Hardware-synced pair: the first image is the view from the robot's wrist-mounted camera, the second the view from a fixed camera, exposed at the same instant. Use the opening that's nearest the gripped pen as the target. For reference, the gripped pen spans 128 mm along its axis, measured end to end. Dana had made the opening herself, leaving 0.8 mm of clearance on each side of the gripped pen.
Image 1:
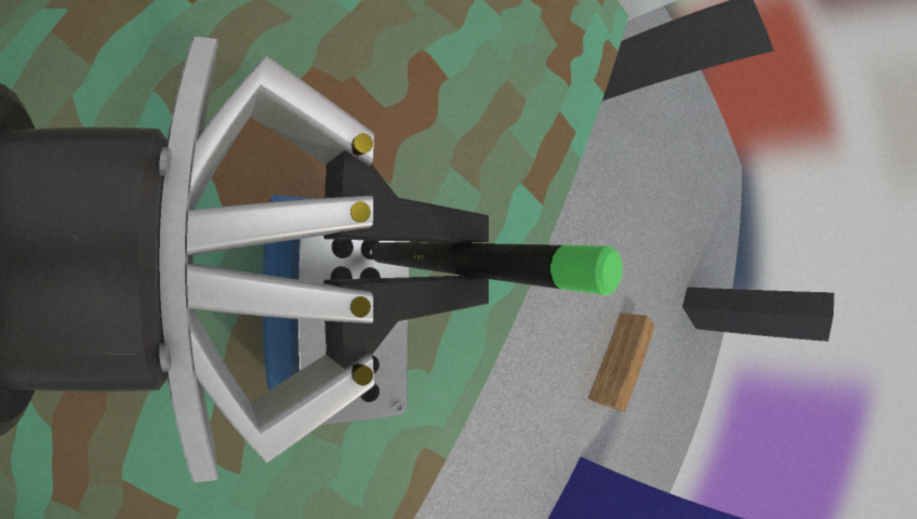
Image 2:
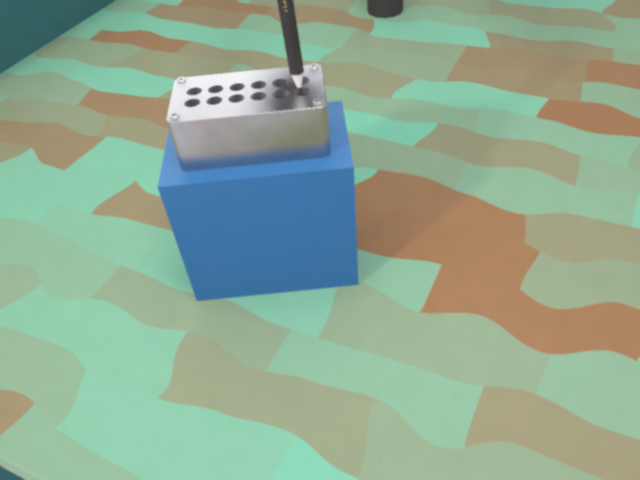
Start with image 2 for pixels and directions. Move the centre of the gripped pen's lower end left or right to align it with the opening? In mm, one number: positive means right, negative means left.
1.6
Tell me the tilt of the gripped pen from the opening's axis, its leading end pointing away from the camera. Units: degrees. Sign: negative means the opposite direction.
2
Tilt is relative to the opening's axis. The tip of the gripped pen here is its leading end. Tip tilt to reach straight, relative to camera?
2° toward the camera.
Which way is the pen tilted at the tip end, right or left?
Right
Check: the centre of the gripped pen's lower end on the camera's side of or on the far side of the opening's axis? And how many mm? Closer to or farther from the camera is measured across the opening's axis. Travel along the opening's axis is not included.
0.6 mm to the far side
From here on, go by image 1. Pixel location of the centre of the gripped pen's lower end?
(370, 251)
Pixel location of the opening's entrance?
(371, 248)
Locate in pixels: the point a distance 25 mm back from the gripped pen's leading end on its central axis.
(390, 253)
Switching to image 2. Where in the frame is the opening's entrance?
(302, 91)
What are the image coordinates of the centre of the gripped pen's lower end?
(300, 91)
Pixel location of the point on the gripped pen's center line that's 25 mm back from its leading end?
(294, 56)
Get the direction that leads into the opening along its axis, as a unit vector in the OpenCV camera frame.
[0.07, 0.71, 0.70]
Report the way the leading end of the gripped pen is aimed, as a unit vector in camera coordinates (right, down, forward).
[0.12, 0.68, 0.72]
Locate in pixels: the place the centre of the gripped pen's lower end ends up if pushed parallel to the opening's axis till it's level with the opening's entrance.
(300, 91)
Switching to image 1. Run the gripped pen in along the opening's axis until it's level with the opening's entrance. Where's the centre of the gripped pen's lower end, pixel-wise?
(370, 251)
